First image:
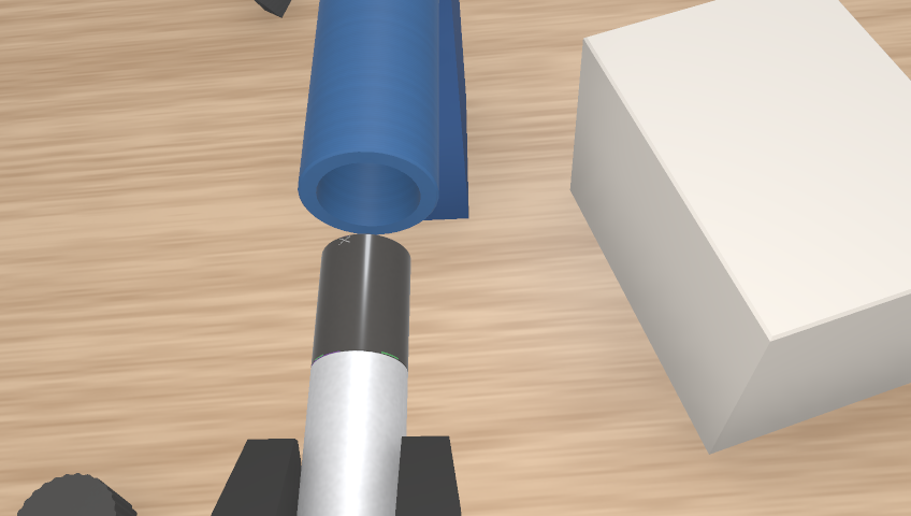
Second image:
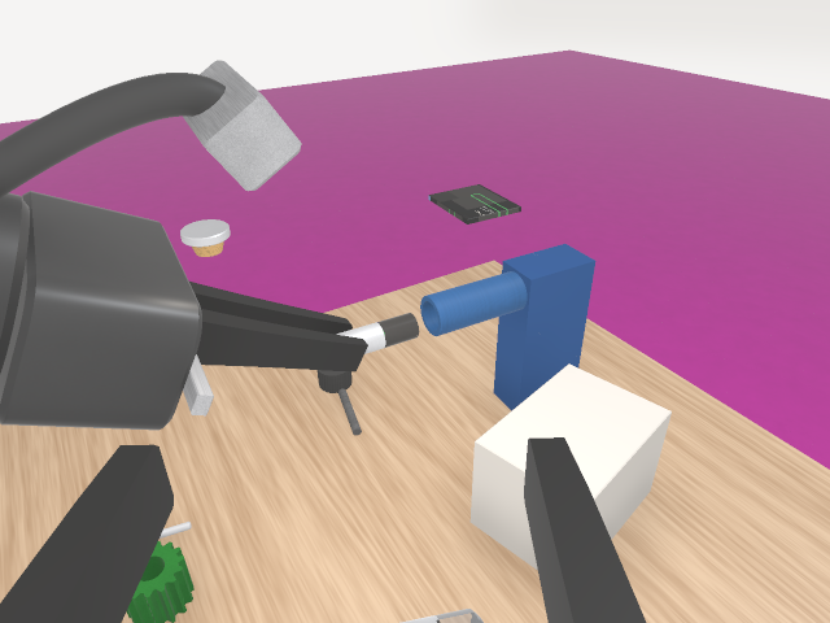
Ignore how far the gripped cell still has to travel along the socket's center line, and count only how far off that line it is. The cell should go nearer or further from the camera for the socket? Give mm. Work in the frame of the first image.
Nearer, 2.5 mm.
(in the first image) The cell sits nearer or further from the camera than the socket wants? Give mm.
Further, 2.5 mm.
